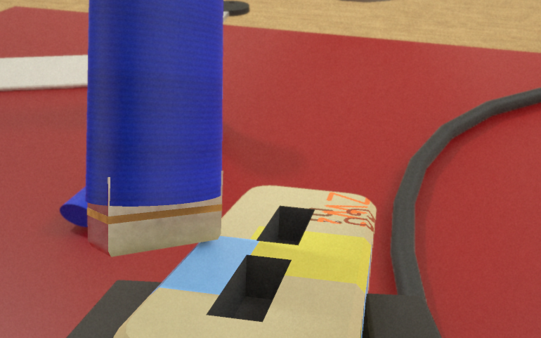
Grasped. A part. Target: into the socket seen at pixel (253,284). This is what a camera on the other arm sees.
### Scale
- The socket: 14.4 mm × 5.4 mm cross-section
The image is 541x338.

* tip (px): (157, 242)
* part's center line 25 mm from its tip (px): (160, 21)
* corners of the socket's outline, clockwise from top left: (246, 254), (291, 259), (262, 322), (205, 314)
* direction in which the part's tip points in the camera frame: [-0.07, 0.98, 0.17]

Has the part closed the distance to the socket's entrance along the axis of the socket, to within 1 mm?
yes
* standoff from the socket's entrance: 1 mm

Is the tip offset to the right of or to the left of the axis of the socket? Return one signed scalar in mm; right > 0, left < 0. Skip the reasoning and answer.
-10

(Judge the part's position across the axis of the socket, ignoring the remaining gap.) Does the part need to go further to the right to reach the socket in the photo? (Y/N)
Y

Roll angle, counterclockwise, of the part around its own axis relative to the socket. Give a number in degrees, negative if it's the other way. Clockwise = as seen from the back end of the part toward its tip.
-38

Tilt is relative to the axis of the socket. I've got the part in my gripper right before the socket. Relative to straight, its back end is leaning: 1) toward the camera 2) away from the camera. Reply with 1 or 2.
2

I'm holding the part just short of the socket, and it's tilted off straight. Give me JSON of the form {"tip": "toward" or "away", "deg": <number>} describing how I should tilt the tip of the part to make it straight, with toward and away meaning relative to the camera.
{"tip": "away", "deg": 7}

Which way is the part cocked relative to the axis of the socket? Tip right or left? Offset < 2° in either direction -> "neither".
neither

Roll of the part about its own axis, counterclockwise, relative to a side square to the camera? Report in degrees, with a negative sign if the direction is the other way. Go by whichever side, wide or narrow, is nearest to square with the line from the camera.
29

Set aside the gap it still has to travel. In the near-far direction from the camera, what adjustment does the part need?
Move it nearer the camera.

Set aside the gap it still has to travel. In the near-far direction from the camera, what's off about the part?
It's too far from the camera.
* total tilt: 8°
